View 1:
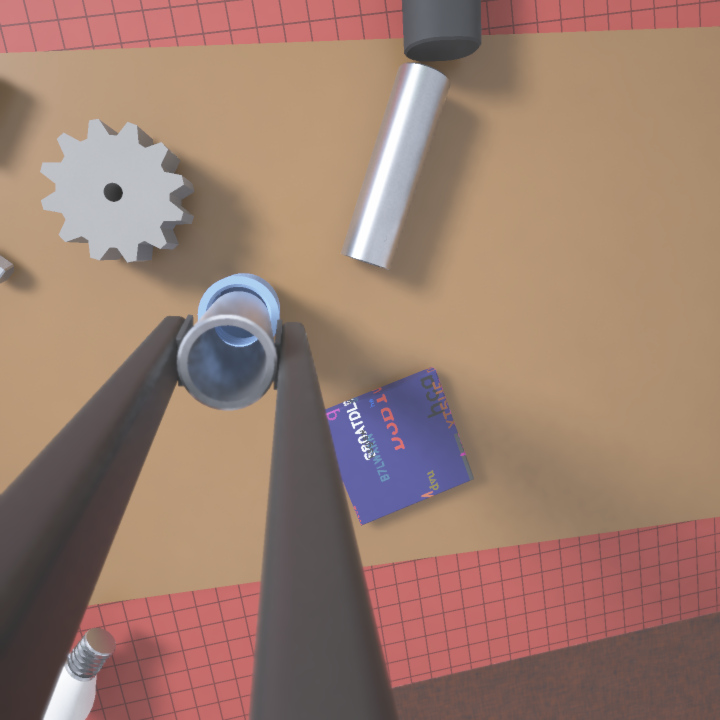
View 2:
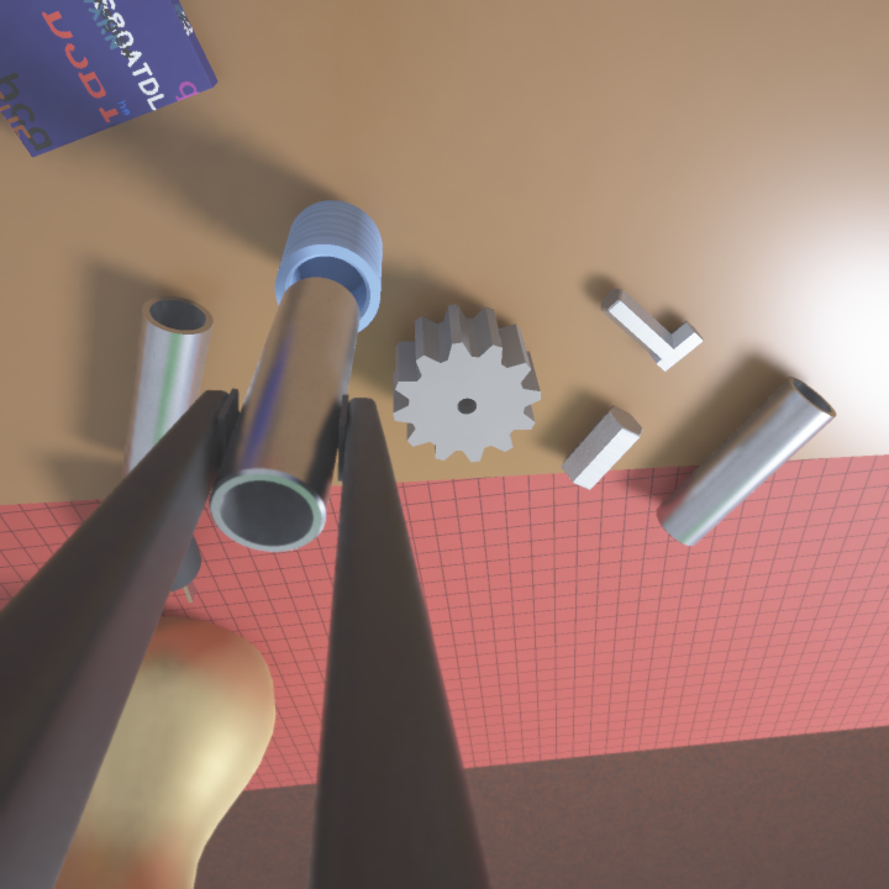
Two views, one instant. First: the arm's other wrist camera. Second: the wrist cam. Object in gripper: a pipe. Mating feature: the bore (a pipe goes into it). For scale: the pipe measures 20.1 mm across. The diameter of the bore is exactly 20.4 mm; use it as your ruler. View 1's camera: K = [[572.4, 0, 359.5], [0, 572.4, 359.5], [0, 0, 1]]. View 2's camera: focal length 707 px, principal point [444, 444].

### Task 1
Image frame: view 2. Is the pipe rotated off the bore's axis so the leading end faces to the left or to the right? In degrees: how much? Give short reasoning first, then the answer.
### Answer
Leading end at [320, 314]
50 mm back along its center line: [287, 438]
If it were straight, that would be at [298, 439]
The difference has a component of 11.2 px to the left
At about 5.21 px/mm, that's 11.2 / 5.21 = 2.1 mm
Its back end leans asin(2.1 / 50) = 2° that way, so its leading end points to the right
So: 2° right
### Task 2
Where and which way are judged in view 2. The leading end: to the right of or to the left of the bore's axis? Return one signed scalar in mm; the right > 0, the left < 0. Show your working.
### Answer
Leading end at [320, 314], bore at [327, 293]
Gap along the axis ≈ 12.0 mm
Pushed straight in, it lands at [323, 291]
Its miss has a component of 4.3 px to the left
Scale that way ≈ 3.86 px/mm
Offset = 4.3 / 3.86 = 1.1 mm
So: -1.1
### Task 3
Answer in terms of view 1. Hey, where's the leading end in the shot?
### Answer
[239, 322]
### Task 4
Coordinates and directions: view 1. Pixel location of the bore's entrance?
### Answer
[238, 316]
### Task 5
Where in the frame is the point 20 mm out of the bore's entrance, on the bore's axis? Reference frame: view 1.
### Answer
[233, 323]
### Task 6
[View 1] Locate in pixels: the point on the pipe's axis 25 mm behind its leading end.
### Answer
[236, 332]
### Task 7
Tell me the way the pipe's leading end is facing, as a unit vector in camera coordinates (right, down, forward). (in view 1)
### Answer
[-0.17, -0.18, 0.97]
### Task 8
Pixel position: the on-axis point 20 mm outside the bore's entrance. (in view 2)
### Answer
[321, 332]
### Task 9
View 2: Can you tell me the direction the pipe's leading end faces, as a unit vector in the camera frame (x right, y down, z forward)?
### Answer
[-0.01, -0.63, 0.78]
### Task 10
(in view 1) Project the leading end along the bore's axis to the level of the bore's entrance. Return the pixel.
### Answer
[241, 318]
